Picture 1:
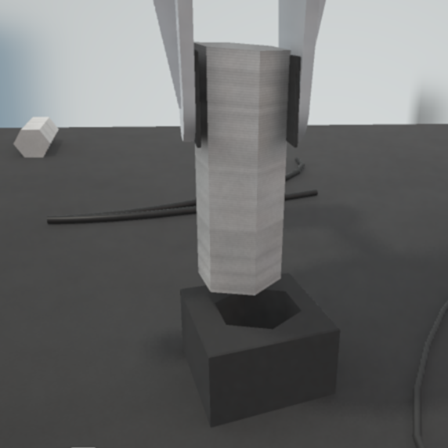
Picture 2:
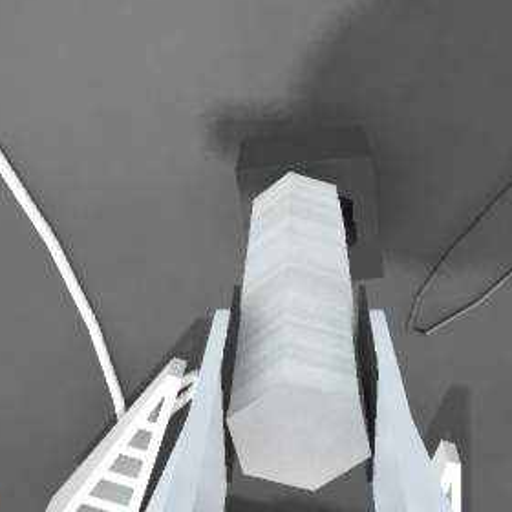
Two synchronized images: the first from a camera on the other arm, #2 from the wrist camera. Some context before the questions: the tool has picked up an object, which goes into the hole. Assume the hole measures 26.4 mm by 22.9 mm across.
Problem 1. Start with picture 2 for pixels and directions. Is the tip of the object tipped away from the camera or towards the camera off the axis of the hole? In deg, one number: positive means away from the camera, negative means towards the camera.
-3
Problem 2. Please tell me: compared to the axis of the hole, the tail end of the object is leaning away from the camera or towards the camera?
Away
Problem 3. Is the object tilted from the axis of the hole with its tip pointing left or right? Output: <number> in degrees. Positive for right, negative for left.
0
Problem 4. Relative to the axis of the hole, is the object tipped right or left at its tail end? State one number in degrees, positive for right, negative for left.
0
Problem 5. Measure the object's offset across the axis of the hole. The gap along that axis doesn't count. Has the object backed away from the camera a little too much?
No
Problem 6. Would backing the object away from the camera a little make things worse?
No
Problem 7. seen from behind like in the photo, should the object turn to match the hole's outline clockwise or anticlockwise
clockwise
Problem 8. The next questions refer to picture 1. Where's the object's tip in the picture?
x=239, y=275
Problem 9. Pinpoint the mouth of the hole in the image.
x=257, y=306
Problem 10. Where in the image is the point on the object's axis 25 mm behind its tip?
x=240, y=198
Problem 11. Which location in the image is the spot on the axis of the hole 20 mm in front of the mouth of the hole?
x=258, y=245
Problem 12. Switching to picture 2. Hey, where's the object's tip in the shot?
x=299, y=213
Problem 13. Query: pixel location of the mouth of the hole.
x=314, y=226
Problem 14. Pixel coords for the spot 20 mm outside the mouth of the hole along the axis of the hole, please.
x=316, y=268
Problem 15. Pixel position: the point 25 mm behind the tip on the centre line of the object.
x=299, y=274
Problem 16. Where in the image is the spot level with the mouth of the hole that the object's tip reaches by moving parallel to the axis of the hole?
x=299, y=200
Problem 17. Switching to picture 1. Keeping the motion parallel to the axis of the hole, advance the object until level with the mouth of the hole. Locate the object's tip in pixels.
x=239, y=295
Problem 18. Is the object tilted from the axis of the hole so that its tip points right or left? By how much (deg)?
1° left
